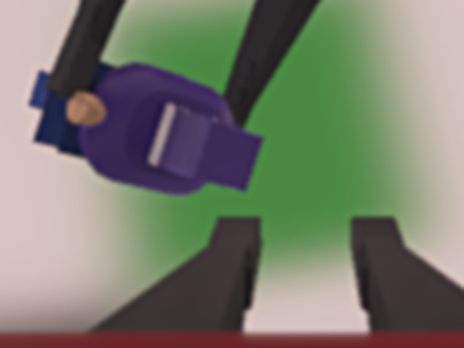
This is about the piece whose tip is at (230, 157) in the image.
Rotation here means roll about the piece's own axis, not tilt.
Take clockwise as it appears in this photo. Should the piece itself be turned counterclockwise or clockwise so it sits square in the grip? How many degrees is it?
Clockwise, 6°
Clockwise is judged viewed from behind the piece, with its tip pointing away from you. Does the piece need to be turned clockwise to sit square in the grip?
No
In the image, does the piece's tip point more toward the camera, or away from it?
Toward
